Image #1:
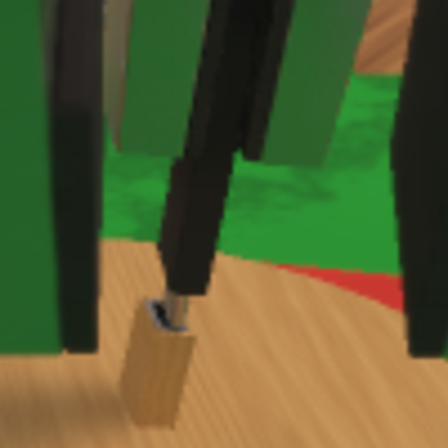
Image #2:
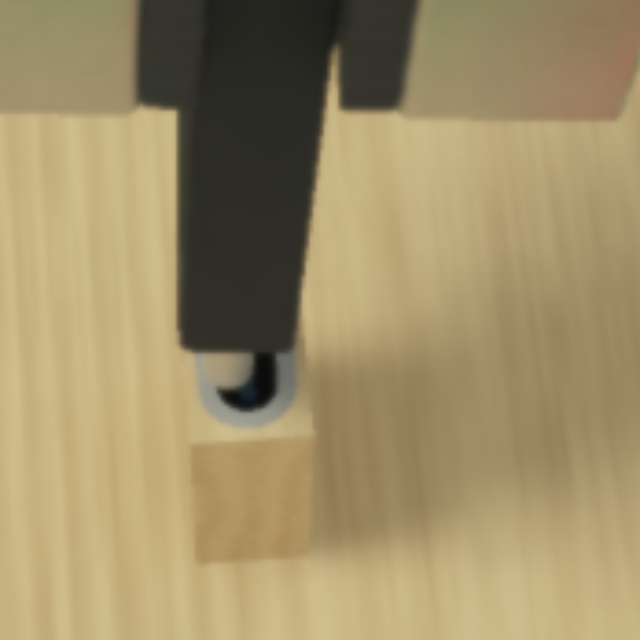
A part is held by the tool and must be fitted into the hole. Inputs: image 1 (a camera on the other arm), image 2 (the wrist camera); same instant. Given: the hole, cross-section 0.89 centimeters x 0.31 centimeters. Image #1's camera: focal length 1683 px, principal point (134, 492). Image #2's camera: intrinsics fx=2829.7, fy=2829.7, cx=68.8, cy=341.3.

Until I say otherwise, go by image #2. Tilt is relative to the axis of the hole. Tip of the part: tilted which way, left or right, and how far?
3° to the left
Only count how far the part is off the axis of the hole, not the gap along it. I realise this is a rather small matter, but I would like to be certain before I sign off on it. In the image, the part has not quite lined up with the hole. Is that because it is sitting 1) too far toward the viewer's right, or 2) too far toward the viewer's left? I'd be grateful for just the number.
2
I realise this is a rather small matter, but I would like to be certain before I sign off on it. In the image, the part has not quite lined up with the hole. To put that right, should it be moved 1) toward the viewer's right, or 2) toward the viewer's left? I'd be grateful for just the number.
1
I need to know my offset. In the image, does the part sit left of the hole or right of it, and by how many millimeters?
Left of it, 1 mm
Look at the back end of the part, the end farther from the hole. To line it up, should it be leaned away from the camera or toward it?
Toward it
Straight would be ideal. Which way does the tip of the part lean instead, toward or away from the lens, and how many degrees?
Toward the lens, 6°
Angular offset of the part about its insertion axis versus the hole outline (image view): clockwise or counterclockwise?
clockwise
